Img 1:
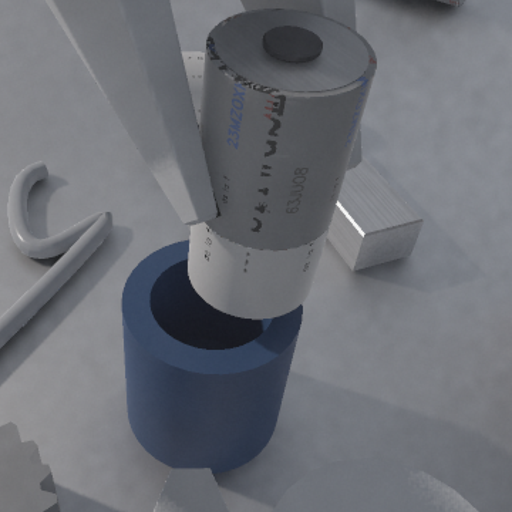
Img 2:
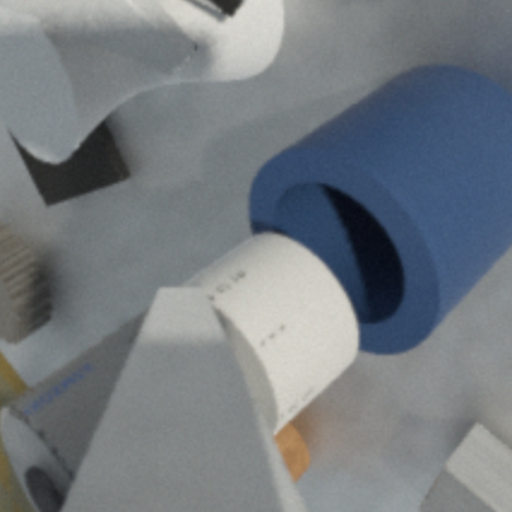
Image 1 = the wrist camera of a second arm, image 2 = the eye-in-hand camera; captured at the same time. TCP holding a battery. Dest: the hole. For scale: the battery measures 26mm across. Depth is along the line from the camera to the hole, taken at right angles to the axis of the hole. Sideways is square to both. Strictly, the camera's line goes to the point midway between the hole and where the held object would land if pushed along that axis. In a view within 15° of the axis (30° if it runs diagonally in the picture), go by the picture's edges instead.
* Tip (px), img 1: [250, 271]
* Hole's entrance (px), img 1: [212, 300]
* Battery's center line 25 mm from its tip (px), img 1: [267, 176]
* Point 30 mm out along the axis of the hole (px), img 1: [222, 188]
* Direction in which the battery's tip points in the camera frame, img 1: [-0.06, 0.66, 0.75]
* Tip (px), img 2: [296, 301]
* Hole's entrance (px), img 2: [334, 253]
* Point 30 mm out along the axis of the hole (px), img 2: [212, 356]
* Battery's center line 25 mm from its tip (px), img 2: [188, 386]
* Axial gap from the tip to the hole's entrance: 7.0 mm
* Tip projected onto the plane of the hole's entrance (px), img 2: [321, 280]
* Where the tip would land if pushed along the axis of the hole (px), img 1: [246, 294]
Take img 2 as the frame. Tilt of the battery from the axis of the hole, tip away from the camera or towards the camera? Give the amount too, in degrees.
1° towards
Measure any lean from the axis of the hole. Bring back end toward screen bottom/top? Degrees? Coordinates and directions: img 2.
Toward screen bottom, 2°
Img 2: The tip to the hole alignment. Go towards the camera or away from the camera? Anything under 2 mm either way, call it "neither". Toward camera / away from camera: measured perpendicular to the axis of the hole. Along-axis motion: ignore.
Towards
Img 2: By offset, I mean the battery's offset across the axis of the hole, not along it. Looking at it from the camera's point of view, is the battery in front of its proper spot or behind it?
behind
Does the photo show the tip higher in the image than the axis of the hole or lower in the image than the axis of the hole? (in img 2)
Lower
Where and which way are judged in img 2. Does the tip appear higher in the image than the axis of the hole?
No
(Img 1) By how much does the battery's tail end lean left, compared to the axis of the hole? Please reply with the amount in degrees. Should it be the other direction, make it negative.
-1
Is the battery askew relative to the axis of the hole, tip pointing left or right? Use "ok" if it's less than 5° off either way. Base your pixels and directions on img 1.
ok
